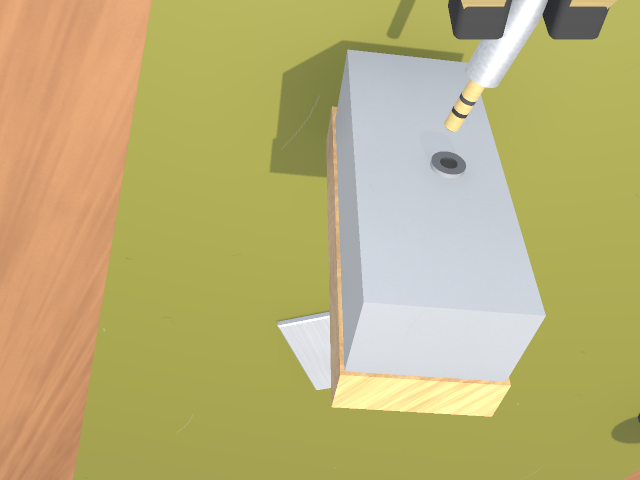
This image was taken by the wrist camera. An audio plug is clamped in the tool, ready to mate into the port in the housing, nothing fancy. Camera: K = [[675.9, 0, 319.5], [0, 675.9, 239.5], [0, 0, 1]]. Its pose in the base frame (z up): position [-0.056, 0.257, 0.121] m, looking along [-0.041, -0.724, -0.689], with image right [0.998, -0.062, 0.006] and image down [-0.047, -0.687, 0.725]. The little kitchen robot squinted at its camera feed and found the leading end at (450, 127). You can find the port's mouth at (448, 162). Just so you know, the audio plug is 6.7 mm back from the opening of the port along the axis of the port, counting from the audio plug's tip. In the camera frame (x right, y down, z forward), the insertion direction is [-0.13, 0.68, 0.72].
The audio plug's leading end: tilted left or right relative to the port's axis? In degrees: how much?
Left, 11 degrees
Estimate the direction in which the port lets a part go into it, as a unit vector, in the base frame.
[-0.19, -0.98, 0.00]
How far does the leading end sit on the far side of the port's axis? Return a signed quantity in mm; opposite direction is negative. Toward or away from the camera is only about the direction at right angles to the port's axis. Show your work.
Leading end at (450, 127), port at (448, 162)
Gap along the axis ≈ 6.7 mm
Pushed straight in, it lands at (442, 151)
Its miss has a component of 8.7 px to the far side
Scale that way ≈ 2.76 px/mm
Offset = 8.7 / 2.76 = 3.2 mm
So: +3.2
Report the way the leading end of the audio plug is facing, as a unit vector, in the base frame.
[-0.37, -0.93, -0.05]
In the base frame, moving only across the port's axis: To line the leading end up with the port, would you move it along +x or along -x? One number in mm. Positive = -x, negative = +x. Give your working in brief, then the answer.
Move right ≈ 2.1 mm, along [0.93, -0.18, 0.33]
Move to the far side ≈ -3.1 mm, along [0.32, -0.06, -0.94]
x: 2.1 × 0.93 + -3.1 × 0.32 = 1.0 mm
So: -1.0
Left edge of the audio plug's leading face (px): (445, 125)
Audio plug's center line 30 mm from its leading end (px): (524, 6)
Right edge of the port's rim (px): (457, 165)
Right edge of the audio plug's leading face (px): (455, 130)
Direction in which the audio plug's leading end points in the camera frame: [-0.31, 0.62, 0.72]
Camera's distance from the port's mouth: 15.1 cm
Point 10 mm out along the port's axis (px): (461, 125)
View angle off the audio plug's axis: 57 degrees
